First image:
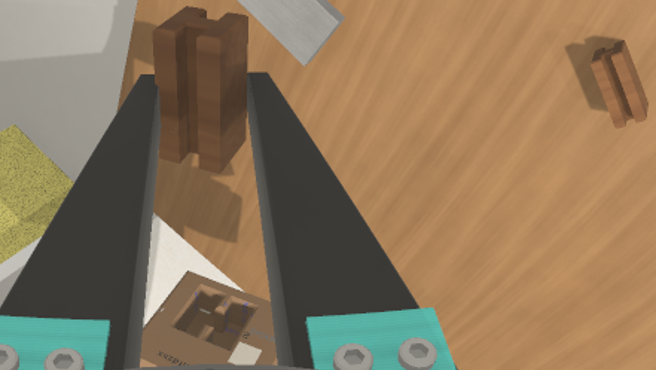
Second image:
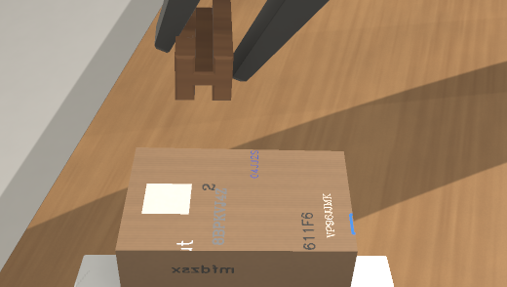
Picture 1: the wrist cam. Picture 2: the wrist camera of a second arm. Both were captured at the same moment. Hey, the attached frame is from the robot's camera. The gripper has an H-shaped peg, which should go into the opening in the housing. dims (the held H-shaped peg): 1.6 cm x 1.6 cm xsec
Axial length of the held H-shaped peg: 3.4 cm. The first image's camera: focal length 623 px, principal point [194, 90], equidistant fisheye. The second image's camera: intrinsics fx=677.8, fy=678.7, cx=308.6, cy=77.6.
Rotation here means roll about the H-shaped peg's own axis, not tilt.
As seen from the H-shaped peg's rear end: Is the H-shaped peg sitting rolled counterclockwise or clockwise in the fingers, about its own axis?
clockwise
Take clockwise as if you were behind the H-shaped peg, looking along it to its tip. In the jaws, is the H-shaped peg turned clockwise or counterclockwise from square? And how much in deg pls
25.4° clockwise
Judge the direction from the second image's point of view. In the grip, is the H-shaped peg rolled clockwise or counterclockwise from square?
counterclockwise
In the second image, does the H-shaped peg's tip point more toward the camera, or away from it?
toward
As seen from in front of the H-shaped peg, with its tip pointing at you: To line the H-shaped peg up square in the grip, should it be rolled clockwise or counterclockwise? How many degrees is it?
25.4° clockwise
